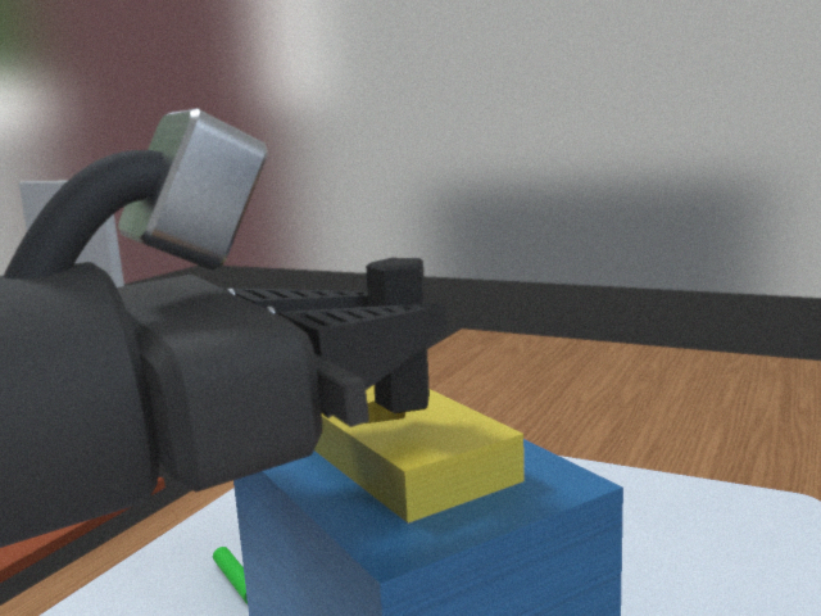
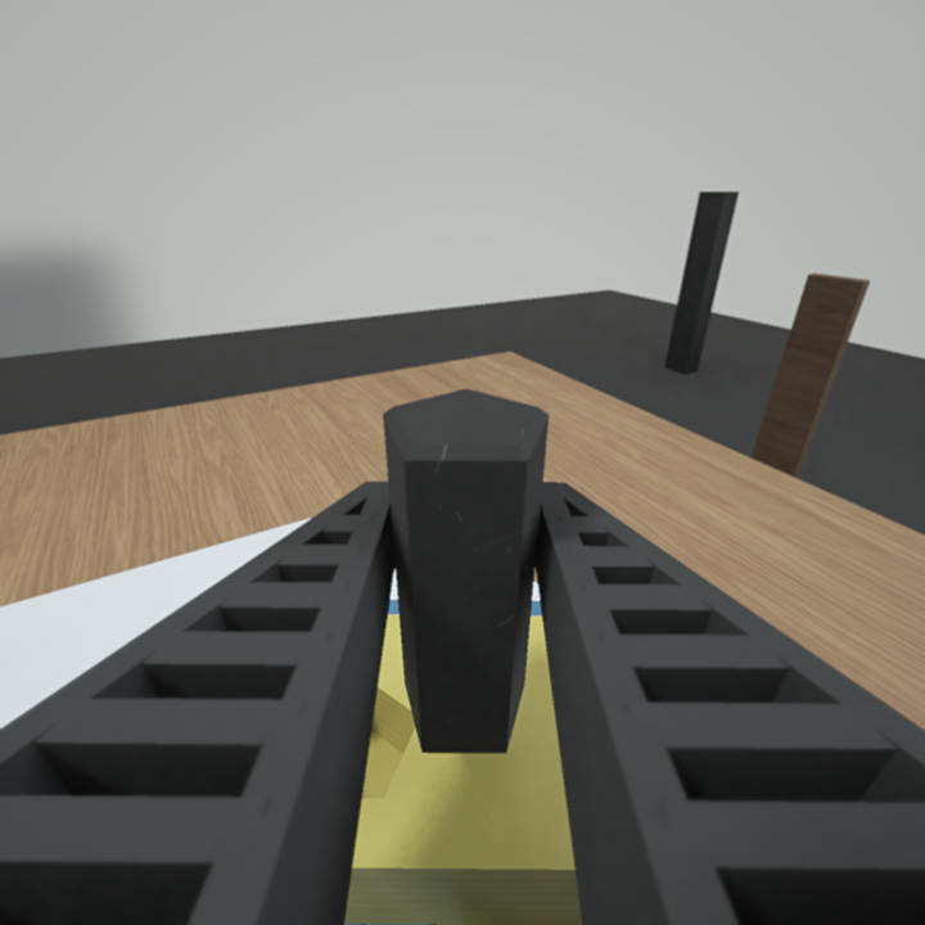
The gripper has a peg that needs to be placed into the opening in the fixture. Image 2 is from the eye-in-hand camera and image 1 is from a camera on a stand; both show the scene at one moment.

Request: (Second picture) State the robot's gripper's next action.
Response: Shift the peg 19.4 mm left and 4.0 mm away from the camera. Then guide it straight in.
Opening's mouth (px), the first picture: (379,411)
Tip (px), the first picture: (404,404)
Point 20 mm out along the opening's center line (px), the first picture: (376,361)
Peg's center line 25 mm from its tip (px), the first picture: (400,336)
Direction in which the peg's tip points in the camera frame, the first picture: [0.05, 0.97, 0.24]
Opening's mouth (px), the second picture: (349,736)
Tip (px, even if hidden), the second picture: (464,706)
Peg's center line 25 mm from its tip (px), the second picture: (465,590)
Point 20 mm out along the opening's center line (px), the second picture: (335,656)
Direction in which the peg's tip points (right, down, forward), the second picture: [0.00, 0.88, 0.48]
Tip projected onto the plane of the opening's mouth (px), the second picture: (464,739)
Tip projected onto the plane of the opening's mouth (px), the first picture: (406,427)
